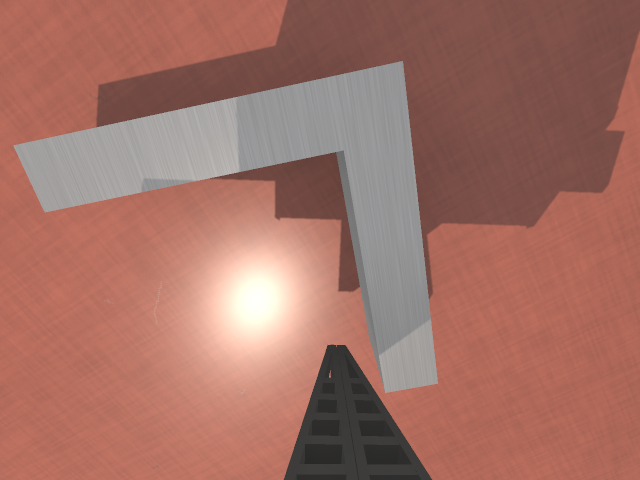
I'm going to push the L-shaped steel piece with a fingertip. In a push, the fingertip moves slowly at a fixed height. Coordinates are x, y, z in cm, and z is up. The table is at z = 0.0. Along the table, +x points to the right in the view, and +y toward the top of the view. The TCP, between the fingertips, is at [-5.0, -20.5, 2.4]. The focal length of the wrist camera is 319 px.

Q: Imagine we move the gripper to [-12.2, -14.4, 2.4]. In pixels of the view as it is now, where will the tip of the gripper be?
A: [72, 162]

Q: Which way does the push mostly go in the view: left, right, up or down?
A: left

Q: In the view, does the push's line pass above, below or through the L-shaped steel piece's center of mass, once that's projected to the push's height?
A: Below it

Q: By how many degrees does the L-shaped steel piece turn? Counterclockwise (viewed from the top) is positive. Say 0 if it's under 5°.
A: -10

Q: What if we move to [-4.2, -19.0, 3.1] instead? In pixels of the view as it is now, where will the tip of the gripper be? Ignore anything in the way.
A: [362, 323]

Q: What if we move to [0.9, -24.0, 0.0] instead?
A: [464, 382]

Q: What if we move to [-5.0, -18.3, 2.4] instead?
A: [337, 291]
